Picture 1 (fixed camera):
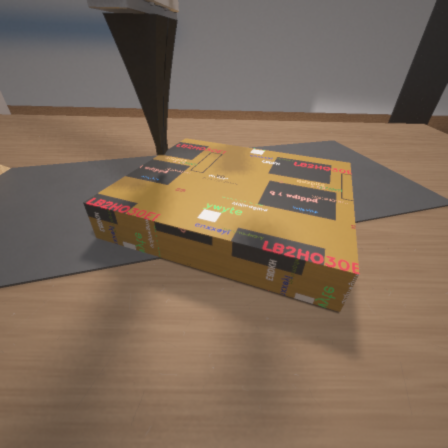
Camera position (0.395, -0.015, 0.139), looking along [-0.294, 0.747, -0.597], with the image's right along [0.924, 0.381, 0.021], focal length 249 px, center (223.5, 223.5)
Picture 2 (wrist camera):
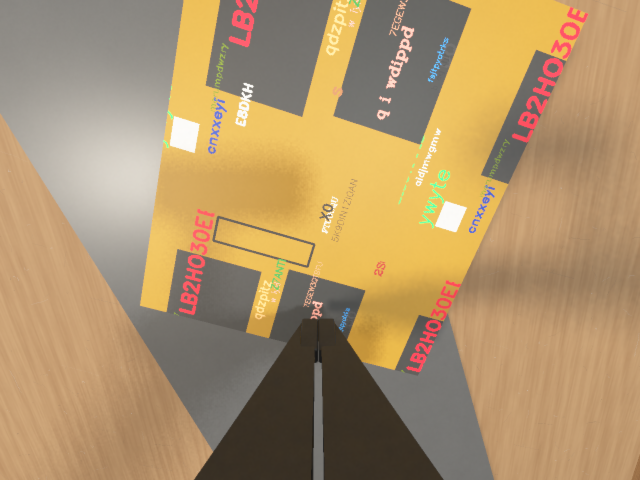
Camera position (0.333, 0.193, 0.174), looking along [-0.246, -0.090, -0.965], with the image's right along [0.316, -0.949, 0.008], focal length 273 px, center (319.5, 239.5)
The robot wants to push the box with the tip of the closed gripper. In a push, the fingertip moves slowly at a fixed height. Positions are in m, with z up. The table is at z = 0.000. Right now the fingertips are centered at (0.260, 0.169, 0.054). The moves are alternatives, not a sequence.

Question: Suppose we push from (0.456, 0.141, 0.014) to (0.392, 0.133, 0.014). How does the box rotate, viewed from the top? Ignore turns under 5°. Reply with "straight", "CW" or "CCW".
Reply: CW

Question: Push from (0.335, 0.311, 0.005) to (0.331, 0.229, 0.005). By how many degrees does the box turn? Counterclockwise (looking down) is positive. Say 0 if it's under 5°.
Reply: 0

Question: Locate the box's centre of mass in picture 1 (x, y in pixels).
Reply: (237, 196)

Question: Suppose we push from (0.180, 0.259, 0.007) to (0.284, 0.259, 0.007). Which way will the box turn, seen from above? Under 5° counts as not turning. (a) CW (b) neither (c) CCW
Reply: a

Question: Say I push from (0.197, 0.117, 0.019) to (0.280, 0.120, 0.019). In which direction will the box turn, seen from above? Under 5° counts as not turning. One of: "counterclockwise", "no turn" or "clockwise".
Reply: counterclockwise
